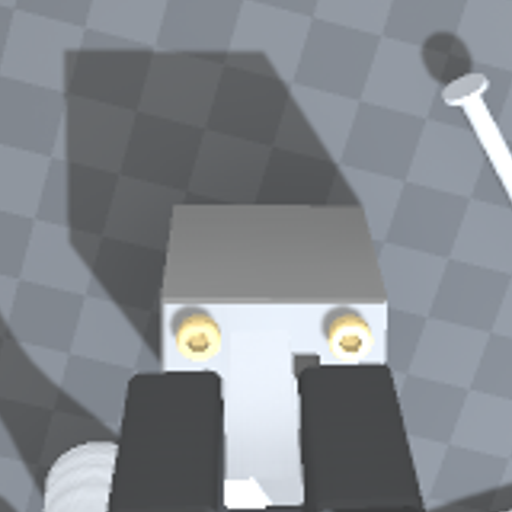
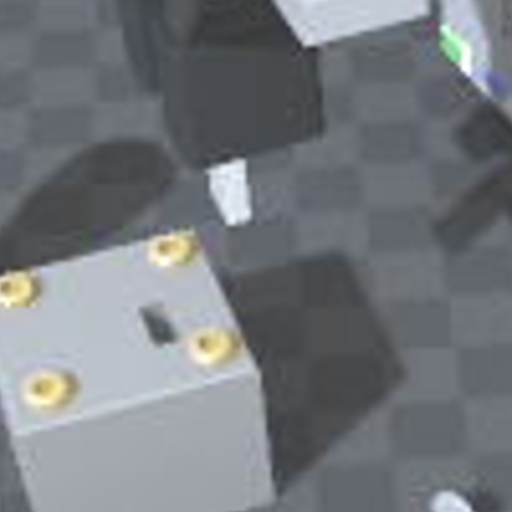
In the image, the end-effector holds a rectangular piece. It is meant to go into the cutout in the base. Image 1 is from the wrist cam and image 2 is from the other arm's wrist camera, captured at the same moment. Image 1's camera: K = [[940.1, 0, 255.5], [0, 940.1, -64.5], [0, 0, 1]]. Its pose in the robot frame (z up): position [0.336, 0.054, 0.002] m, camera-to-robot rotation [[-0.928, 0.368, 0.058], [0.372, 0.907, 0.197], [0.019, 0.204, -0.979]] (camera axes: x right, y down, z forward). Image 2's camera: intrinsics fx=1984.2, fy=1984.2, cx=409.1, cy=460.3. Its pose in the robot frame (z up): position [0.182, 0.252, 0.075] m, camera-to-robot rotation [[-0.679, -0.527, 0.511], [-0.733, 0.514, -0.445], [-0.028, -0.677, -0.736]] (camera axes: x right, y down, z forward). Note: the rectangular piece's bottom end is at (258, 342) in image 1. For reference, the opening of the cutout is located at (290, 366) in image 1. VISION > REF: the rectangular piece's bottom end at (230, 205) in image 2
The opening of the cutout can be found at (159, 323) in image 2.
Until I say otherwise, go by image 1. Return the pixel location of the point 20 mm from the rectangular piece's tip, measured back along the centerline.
(263, 457)
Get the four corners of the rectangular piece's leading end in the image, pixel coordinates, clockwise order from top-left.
(227, 332), (289, 329), (290, 352), (228, 355)
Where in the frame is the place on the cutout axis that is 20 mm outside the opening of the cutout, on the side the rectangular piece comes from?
(299, 469)
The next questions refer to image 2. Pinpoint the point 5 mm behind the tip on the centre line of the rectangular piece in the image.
(227, 177)
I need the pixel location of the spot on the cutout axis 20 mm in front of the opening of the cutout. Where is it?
(142, 216)
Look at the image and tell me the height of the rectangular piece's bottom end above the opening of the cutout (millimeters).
14 mm
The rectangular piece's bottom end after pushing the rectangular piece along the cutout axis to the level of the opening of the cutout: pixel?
(239, 277)
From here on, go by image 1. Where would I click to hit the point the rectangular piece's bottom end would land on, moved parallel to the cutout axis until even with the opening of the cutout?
(256, 282)
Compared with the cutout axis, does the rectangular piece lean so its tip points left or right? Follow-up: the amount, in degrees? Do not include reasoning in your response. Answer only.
0°
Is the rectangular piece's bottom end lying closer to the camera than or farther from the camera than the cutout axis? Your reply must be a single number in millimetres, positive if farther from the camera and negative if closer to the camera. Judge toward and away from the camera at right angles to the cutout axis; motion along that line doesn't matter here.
-14
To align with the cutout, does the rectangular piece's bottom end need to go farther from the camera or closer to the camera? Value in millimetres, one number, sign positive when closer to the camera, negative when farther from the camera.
-14
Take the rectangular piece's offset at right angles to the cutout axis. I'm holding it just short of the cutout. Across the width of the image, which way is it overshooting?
To the left.
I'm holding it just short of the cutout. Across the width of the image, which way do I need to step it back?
To the right.
